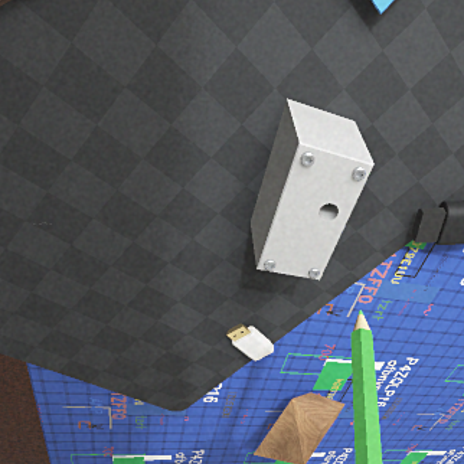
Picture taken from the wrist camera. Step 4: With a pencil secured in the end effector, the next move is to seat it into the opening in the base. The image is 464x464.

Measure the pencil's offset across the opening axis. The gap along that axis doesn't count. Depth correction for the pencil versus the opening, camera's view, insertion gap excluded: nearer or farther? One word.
farther
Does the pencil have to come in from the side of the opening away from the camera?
No
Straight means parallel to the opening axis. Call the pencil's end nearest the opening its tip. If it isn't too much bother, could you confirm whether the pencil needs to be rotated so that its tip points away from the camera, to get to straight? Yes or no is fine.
No
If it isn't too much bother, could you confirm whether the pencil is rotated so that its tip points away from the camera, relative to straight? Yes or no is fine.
Yes
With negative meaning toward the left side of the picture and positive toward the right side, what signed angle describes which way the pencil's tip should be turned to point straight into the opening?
-9.5°
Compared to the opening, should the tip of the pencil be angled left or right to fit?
Left.
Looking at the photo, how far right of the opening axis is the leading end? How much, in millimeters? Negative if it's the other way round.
0.5
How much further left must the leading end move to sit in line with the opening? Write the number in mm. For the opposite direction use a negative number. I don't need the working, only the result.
0.5
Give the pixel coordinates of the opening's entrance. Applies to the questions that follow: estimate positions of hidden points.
(328, 212)
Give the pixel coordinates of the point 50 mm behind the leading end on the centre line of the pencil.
(366, 418)
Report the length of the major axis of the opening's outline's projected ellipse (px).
20 px
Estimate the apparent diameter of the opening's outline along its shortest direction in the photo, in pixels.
17 px
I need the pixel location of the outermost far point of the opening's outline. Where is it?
(331, 220)
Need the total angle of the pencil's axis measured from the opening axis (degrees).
11.4°
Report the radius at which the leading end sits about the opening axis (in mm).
1.8 mm
